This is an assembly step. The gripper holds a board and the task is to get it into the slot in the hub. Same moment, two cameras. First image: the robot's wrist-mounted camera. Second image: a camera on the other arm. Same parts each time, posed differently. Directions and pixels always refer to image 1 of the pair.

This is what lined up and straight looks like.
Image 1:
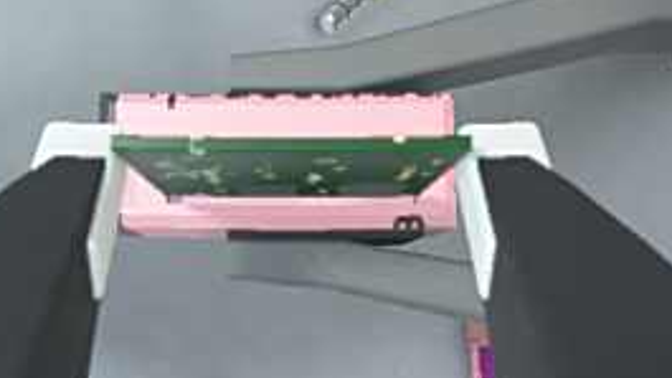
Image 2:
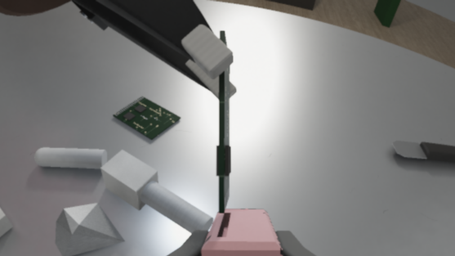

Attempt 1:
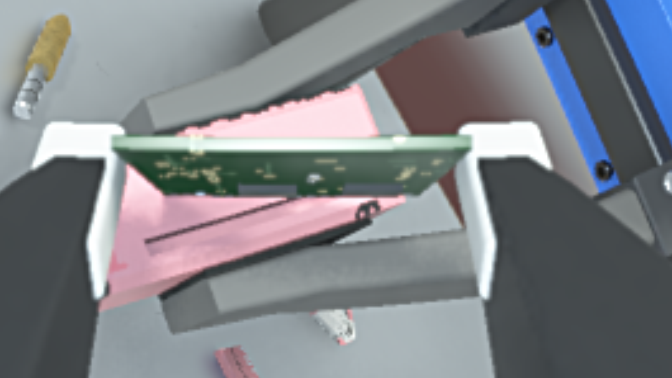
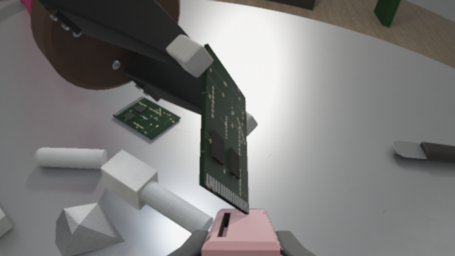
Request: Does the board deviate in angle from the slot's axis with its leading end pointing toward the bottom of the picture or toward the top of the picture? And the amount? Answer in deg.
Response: Up, 10 deg
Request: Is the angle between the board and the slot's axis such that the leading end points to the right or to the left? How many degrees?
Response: Right, 22 deg
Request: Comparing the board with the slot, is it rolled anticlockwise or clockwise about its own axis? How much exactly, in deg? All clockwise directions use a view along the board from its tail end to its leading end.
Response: Clockwise, 20 deg
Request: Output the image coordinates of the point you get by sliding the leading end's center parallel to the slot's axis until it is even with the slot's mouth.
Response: (273, 204)
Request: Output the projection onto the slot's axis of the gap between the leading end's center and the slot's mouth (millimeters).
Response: 7.2 mm

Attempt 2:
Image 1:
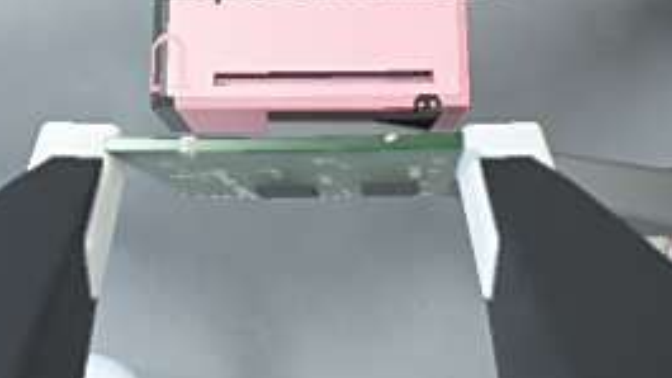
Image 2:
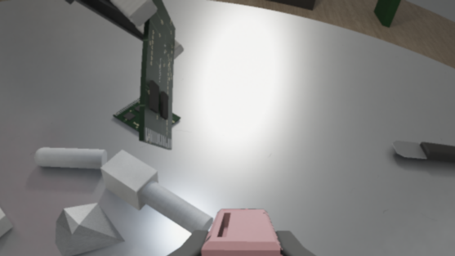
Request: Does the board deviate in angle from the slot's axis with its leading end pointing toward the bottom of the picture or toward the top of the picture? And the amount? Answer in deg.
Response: 0 deg
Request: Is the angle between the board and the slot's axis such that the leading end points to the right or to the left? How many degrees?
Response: Right, 4 deg
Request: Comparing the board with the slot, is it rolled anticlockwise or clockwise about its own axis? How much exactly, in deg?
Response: 0 deg
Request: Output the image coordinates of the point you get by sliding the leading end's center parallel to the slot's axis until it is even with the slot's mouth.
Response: (319, 206)
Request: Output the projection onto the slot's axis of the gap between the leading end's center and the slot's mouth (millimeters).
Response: 25.8 mm

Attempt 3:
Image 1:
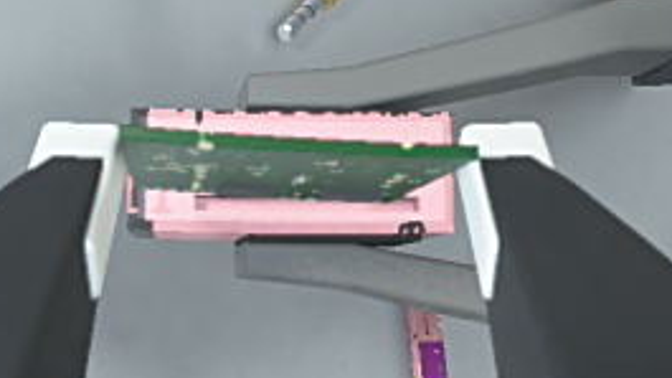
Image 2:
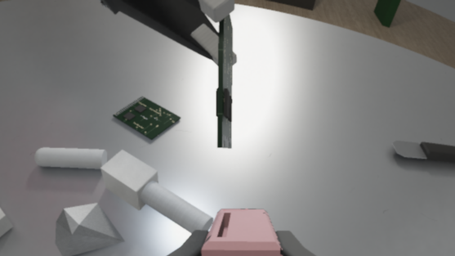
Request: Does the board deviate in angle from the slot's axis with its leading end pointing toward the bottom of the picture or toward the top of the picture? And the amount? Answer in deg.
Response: 0 deg
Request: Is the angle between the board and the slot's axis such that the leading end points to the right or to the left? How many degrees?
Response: 0 deg
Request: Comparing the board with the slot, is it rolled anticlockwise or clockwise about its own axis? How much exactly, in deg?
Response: Clockwise, 3 deg
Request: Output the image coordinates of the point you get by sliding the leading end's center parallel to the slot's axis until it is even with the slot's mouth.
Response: (251, 205)
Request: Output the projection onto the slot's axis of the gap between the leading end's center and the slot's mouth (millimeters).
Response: 24.8 mm

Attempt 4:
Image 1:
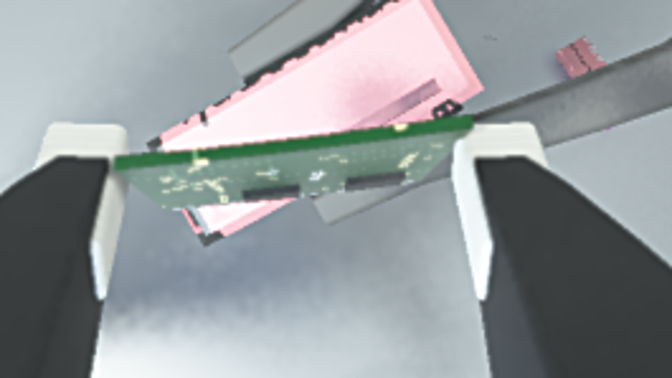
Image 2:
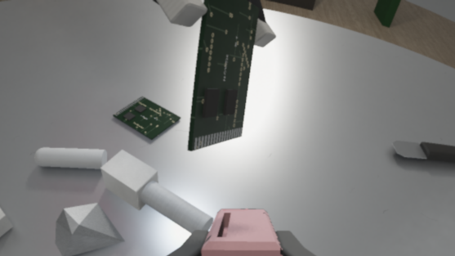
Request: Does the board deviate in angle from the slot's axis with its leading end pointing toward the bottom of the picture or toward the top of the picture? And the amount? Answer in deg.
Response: Down, 13 deg
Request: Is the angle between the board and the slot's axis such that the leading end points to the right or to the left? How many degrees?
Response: Left, 7 deg
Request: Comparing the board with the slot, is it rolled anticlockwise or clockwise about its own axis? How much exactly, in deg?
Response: Clockwise, 22 deg
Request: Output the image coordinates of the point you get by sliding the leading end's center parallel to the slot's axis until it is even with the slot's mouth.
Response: (313, 174)
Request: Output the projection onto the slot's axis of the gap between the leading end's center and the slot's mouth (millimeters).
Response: 26.7 mm
